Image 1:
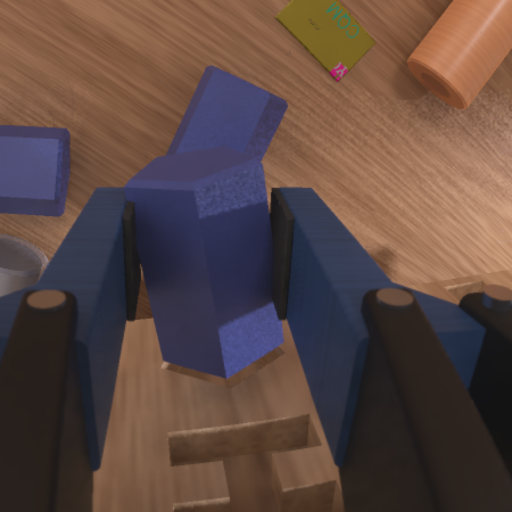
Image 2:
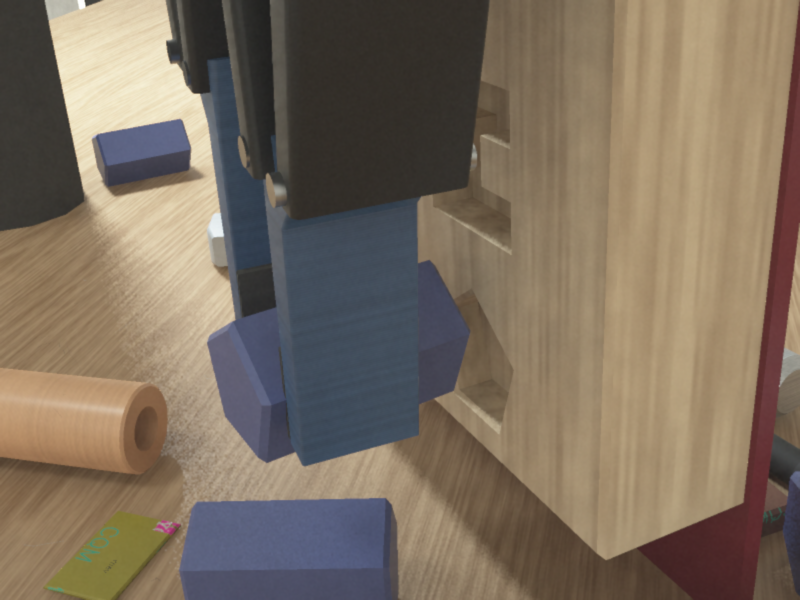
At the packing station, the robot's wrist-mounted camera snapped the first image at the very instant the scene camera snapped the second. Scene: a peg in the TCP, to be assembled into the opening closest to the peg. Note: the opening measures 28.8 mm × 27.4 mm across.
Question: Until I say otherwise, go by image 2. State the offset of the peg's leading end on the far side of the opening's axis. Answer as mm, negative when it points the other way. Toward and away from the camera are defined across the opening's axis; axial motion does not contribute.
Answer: -6.8

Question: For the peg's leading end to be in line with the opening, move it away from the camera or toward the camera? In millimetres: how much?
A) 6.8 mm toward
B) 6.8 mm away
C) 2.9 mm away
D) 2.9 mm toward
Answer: B

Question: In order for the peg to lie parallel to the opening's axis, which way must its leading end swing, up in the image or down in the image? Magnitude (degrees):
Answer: down, 3 degrees
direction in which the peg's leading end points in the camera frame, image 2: [0.85, -0.28, 0.45]
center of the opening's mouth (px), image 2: (473, 359)
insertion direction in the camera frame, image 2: [0.89, -0.24, 0.38]
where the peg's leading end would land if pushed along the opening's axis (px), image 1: (224, 376)

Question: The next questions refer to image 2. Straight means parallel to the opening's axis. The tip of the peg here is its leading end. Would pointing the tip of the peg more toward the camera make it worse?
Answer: No

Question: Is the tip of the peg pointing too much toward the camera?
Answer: No

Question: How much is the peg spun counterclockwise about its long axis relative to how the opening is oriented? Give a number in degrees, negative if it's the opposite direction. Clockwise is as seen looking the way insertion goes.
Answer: -4

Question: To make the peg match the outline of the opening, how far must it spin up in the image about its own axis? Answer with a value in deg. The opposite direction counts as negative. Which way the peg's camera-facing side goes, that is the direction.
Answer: 4
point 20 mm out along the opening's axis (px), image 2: (387, 385)
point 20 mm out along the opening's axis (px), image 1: (217, 279)
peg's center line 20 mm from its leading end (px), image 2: (347, 351)

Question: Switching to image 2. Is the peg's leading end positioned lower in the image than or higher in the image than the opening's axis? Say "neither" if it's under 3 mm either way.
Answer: higher

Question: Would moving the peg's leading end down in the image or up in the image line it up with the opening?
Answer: down
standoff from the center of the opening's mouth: 9.0 mm
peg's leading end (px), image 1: (222, 345)
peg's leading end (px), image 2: (435, 321)
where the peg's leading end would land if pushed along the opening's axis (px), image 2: (474, 310)
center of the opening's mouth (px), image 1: (221, 349)
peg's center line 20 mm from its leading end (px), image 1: (209, 268)

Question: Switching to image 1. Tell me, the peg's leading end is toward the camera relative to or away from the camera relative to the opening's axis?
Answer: toward

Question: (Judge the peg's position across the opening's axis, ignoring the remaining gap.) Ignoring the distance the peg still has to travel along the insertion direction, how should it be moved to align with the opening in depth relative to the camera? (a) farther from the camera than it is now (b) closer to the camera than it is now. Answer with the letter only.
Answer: a
